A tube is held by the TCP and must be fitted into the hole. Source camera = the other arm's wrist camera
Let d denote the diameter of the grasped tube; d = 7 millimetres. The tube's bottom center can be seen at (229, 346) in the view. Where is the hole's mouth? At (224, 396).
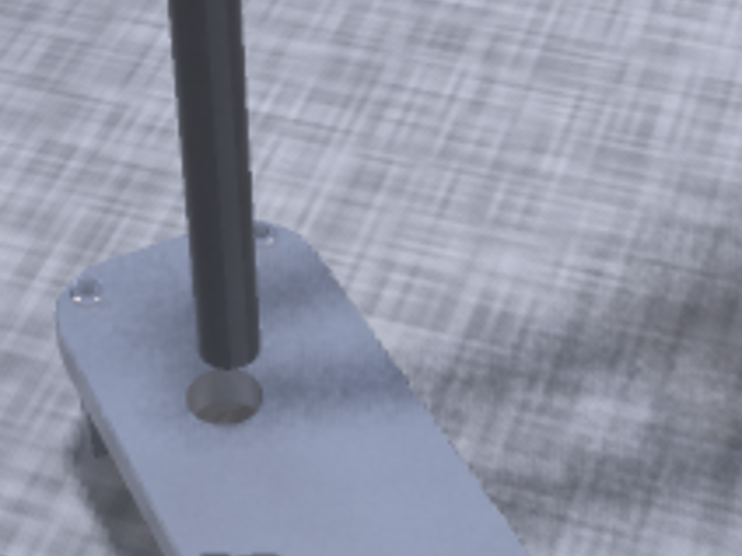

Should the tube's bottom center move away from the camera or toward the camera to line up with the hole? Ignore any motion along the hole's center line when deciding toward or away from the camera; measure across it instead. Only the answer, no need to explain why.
Away
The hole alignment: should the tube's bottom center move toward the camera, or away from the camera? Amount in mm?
Away, 2.7 mm
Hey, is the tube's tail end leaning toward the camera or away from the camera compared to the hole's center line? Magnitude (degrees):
0 deg
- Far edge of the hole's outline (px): (222, 368)
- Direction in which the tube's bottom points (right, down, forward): [0.06, 0.72, 0.69]
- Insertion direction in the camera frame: [0.06, 0.72, 0.69]
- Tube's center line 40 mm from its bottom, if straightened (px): (211, 62)
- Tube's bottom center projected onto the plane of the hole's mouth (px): (233, 413)
